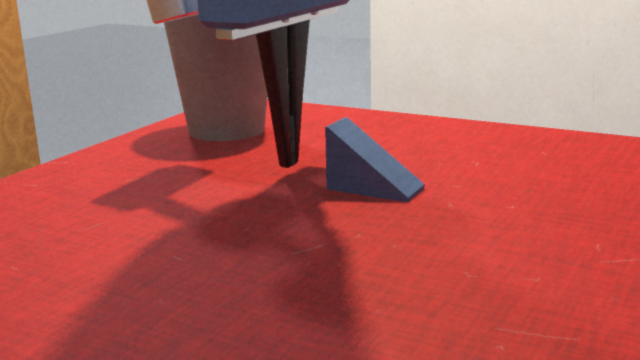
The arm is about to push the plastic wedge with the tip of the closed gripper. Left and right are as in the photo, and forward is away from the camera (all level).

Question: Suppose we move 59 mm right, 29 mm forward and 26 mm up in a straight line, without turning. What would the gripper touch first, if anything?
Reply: Nothing
